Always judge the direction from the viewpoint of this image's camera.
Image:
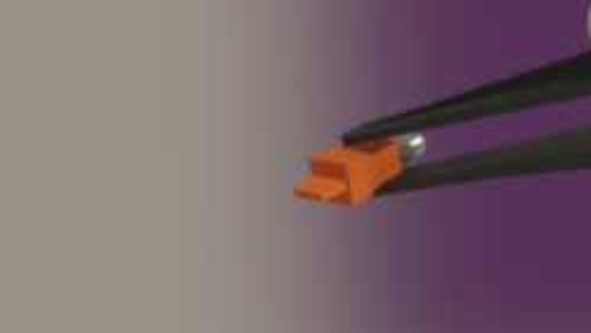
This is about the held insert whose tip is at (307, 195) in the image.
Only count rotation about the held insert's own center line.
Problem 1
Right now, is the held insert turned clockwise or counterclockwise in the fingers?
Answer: clockwise
